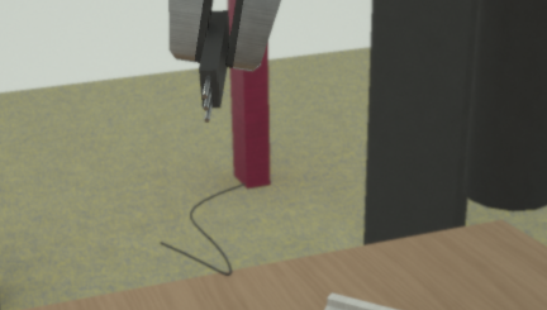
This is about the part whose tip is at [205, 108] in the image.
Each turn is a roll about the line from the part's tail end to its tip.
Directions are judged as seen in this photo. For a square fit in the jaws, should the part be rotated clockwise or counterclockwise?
Clockwise

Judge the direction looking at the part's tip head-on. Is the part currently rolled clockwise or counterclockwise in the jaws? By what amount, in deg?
Counterclockwise, 11 deg

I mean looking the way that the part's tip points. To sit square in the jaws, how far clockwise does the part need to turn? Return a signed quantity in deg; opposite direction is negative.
-11
